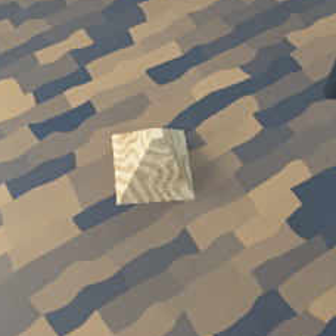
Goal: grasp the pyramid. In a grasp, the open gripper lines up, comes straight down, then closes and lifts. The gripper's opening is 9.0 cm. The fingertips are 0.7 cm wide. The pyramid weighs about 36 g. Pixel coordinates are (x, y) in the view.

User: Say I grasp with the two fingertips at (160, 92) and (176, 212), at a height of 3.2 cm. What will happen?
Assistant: It's held firmly, and lifts cleanly.
